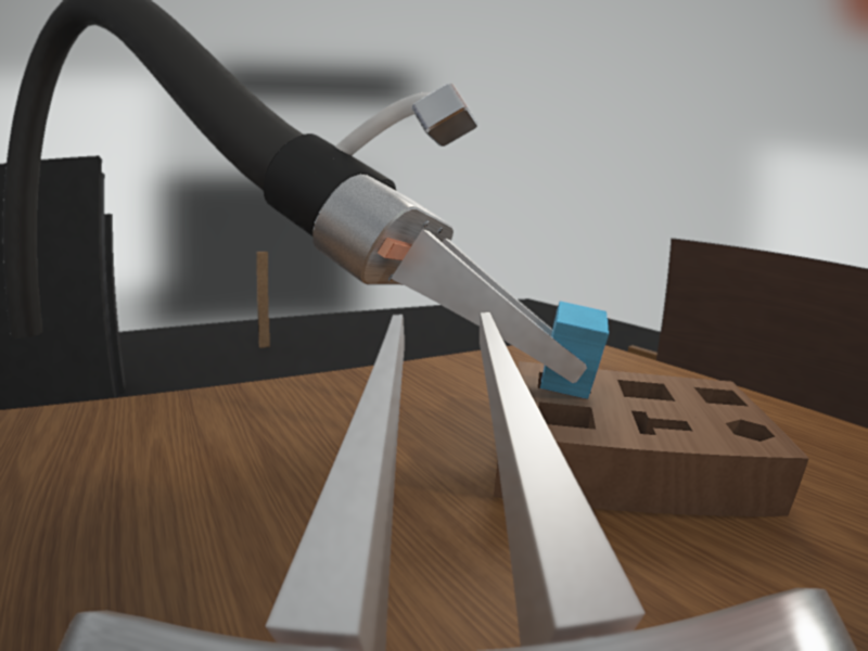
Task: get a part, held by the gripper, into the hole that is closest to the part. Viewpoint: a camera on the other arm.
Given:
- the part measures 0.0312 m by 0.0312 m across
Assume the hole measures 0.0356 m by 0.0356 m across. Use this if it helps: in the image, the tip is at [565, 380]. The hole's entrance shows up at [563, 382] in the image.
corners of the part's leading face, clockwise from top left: [545, 364], [587, 373], [587, 399], [540, 388]
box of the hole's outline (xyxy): [537, 371, 591, 393]
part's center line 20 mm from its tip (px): [572, 354]
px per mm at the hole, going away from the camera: 0.5
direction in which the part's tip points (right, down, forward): [-0.09, 0.87, 0.48]
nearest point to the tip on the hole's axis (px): [565, 374]
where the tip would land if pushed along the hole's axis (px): [564, 389]
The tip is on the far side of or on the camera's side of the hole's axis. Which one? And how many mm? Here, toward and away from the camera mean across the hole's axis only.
Unclear from this view: probably between 23 mm to the camera's side and 13 mm to the camera's side. A closer look or another angle would help.
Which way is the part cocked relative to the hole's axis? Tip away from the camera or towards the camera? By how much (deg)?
14 degrees away
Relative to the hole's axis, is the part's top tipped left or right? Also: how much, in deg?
7 degrees right
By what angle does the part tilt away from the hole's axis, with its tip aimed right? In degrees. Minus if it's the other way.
-7
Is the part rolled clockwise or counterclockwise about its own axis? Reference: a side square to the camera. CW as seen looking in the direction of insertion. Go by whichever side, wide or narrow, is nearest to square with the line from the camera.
counterclockwise
